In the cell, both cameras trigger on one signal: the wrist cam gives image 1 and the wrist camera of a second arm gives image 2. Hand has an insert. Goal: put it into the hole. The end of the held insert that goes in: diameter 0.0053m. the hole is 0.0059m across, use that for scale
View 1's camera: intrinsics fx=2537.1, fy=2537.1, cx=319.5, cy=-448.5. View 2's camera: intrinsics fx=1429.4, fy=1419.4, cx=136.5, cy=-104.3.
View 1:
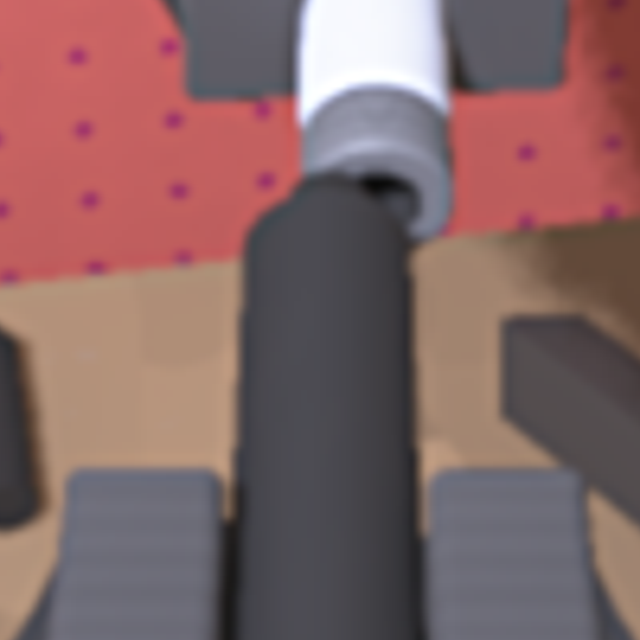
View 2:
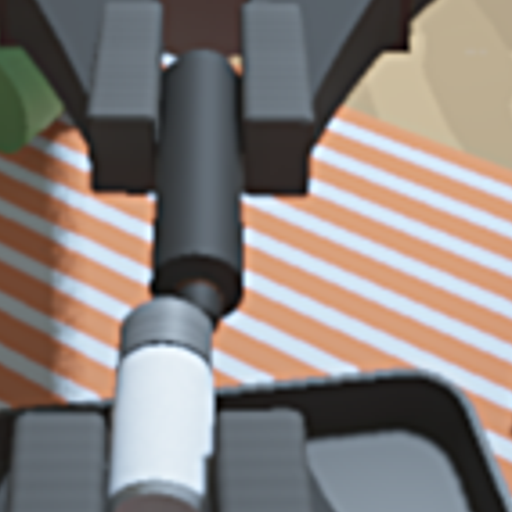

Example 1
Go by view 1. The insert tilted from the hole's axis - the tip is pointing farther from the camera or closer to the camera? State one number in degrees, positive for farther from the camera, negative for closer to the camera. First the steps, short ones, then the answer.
If it were straight, the insert would be seen about 43° from end-on
It's seen about 43° from end-on
Its rear end leans 43 - 43 = 0°
Answer: 0
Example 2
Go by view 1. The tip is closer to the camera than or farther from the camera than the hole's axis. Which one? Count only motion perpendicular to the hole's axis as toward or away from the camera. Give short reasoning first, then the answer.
View 1: tip at [327, 195], hole at [377, 204]
View 2: tip at [196, 324], hole at [166, 330]
Let g be the gap along the axis, d the offset away from view 1's camera, and s the offset to the right in view 1
s ≈ -3.2 mm
In view 1 it looks -0.6 mm out along the axis: 0.68 g + 0.73 d + 0.01 s = -0.6
In view 2 it looks 0.8 mm out along the axis: 0.71 g - 0.7 d - 0.02 s = 0.8
Solving: g = 0.1 mm, d = -0.9 mm
Answer: Closer
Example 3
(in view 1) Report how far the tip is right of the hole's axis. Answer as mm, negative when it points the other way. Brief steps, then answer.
Tip at [327, 195], hole at [377, 204]
Gap along the axis ≈ 0.1 mm
Pushed straight in, it lands at [327, 194]
Its miss has a component of 50.1 px left
Scale that way ≈ 15.57 px/mm
Offset = 50.1 / 15.57 = 3.2 mm
Answer: -3.2
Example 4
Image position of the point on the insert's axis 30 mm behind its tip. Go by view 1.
[325, 587]
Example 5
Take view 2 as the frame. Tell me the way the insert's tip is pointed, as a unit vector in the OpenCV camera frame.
[-0.05, 0.48, -0.88]
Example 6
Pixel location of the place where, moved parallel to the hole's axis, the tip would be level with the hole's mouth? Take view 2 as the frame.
[196, 325]
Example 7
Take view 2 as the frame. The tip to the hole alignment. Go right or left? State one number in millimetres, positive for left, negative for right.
3.2
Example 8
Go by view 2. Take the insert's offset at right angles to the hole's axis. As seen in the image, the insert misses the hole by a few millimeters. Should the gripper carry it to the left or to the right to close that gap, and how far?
To the left, 3.2 mm
